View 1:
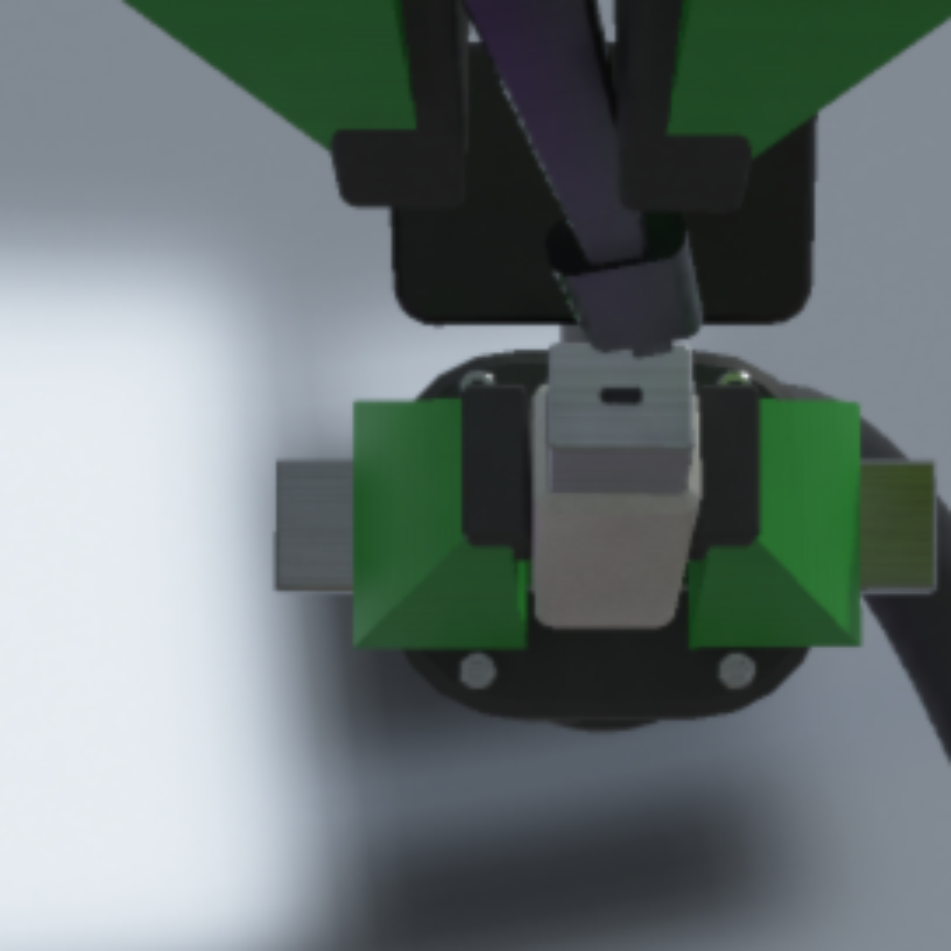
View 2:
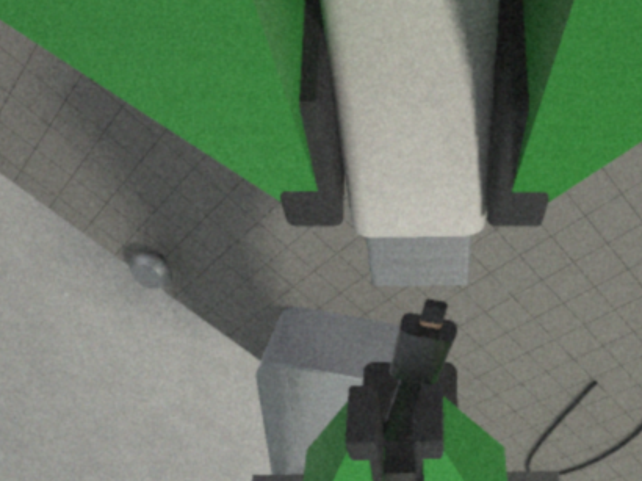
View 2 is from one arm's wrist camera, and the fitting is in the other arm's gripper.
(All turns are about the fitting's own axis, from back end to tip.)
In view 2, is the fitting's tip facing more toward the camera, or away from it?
Toward
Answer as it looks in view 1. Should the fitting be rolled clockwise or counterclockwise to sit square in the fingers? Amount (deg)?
Clockwise, 8°
